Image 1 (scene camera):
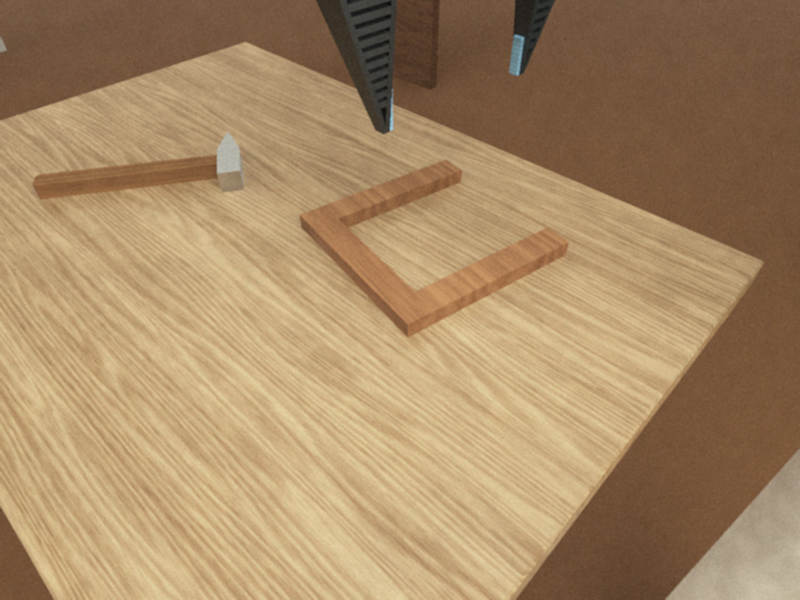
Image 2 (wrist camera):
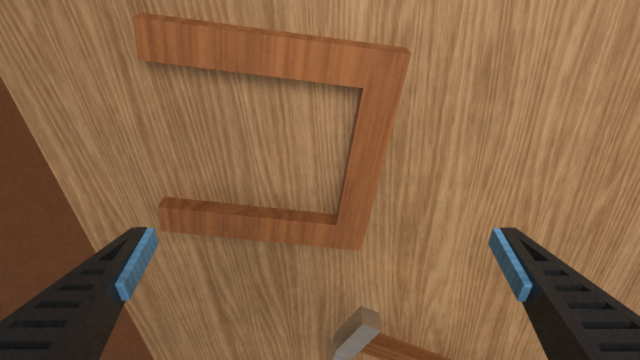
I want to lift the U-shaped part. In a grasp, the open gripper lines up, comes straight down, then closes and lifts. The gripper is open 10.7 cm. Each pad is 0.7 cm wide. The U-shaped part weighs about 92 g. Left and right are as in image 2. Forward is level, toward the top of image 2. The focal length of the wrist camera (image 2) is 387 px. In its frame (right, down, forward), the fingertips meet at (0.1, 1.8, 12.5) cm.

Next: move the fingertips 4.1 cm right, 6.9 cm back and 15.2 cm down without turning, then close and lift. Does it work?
Yes.

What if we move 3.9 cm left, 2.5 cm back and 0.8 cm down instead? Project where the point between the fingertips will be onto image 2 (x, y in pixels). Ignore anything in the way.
(217, 271)

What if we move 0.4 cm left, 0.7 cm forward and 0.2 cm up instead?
(311, 221)
